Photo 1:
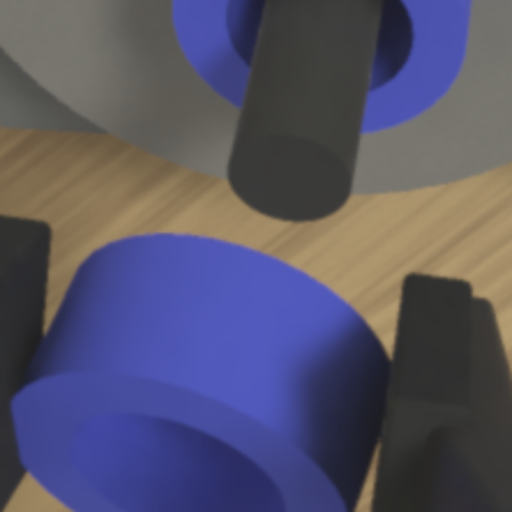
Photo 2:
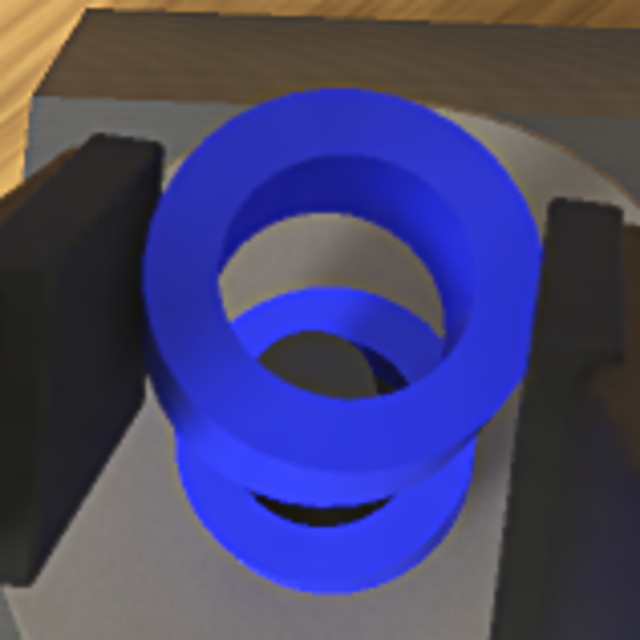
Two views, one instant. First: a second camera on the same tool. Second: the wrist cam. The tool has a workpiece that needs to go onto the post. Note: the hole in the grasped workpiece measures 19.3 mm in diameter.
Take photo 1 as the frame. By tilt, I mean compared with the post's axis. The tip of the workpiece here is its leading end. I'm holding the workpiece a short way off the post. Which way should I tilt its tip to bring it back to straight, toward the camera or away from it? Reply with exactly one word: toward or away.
away
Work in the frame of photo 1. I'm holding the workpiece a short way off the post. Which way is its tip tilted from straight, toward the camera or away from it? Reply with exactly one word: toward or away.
toward
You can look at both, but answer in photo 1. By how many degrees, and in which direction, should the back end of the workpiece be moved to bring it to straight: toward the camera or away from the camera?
5°, toward the camera
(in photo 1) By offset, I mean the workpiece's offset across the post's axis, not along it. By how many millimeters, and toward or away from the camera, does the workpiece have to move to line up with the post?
3.1 mm toward the camera.
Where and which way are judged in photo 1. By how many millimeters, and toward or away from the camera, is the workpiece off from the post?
3.1 mm away from the camera.
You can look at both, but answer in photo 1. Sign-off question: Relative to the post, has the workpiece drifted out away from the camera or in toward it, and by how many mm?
Out away from the camera, 3.1 mm
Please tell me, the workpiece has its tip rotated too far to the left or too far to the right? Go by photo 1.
Too far to the right.
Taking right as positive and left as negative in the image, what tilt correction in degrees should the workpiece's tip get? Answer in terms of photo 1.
-9°
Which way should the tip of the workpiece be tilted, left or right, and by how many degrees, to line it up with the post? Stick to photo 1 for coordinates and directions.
Left, 9 degrees
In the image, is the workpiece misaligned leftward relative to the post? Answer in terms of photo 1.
Yes
